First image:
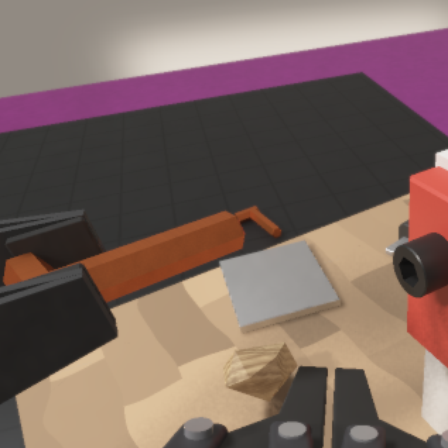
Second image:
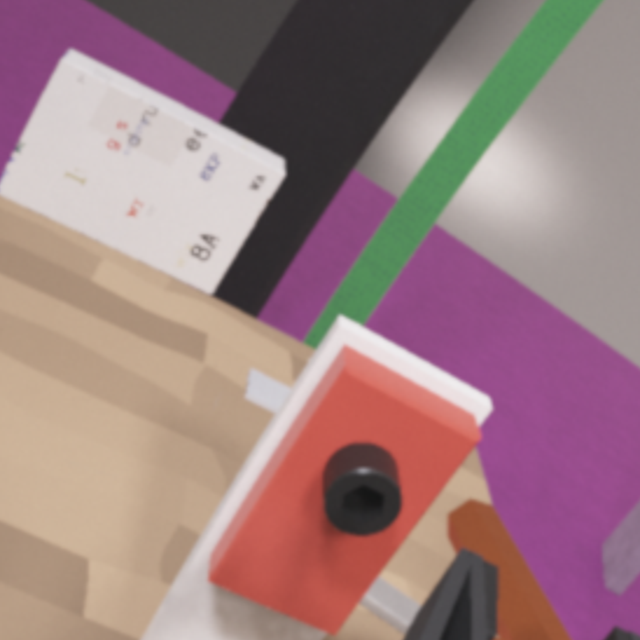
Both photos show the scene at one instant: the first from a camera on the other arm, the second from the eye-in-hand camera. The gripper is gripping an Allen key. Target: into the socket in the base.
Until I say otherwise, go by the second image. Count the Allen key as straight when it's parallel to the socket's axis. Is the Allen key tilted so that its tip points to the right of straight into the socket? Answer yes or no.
no
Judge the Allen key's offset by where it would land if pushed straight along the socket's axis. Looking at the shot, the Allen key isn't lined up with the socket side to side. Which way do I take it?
Left
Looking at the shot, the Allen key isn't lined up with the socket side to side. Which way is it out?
Right
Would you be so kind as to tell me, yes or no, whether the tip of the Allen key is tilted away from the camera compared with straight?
No
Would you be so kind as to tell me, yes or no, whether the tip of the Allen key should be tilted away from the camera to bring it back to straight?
Yes
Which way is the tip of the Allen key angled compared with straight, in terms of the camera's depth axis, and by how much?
Toward the camera, 3°
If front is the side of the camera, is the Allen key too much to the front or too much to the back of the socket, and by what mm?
Too much to the front, 23.5 mm.
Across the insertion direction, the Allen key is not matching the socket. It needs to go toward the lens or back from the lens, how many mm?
Back from the lens, 23.5 mm.
